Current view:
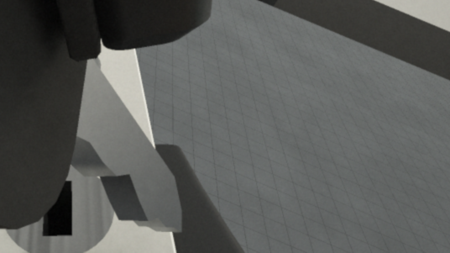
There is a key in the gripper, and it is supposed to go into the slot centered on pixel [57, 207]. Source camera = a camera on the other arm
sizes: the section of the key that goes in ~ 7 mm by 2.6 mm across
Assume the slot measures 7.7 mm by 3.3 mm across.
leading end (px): (169, 221)
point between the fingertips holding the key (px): (23, 45)
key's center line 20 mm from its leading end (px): (97, 136)
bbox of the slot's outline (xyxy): [42, 180, 72, 236]
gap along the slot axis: 3.9 mm
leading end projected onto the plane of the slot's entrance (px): (166, 244)
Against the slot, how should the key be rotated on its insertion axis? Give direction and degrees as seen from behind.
Anticlockwise 13°
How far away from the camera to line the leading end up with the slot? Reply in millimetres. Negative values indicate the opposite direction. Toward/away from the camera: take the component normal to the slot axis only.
3.8
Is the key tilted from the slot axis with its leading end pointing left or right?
right
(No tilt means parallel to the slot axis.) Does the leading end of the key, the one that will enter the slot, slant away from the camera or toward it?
away
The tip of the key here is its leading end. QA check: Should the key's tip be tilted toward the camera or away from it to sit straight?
The tip should be tilted 20° toward the camera.
